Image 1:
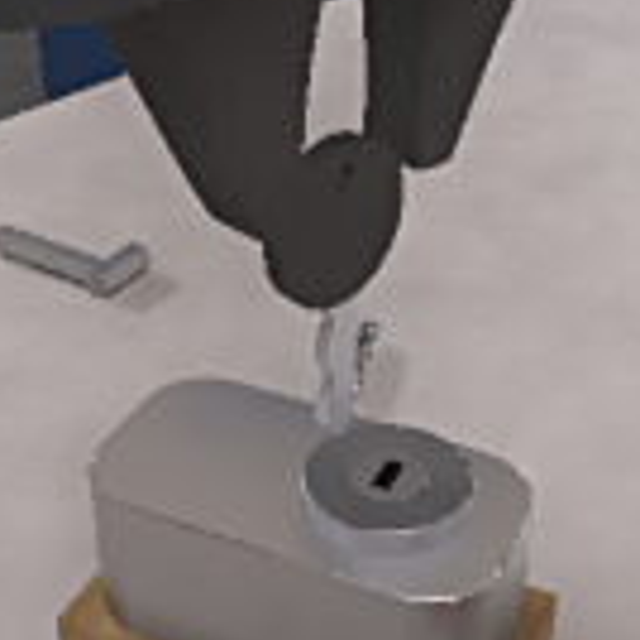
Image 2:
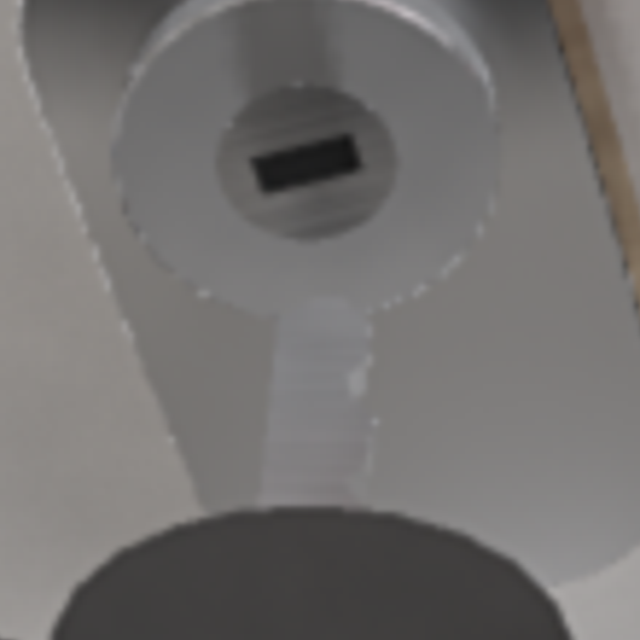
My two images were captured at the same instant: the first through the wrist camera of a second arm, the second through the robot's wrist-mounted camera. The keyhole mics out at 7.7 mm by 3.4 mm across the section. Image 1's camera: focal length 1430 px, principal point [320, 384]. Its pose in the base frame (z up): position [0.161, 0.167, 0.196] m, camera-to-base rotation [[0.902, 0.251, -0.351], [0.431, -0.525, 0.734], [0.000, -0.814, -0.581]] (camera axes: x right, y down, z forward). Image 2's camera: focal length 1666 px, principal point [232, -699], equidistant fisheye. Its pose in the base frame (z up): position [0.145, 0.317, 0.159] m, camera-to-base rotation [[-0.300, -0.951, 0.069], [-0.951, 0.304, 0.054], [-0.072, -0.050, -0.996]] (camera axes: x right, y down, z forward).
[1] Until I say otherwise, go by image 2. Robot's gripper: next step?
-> Turn the grasped key 18° counterclockwise, as seen from its back end. Move the grasped key 2.2 mm left and 10.2 mm to the near side. Then guide it straight in.
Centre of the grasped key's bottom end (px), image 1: [334, 429]
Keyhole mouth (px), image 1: [387, 475]
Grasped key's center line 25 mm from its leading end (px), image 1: [335, 300]
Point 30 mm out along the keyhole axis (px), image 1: [392, 320]
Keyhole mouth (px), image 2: [306, 164]
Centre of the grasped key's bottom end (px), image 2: [329, 315]
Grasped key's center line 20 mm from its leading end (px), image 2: [322, 476]
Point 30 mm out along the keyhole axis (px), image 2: [289, 391]
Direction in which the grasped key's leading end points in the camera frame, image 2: [0.07, 0.05, 1.00]
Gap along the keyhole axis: 5.0 mm
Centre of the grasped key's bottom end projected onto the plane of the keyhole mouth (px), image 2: [330, 281]
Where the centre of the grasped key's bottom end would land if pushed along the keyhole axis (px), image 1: [333, 453]
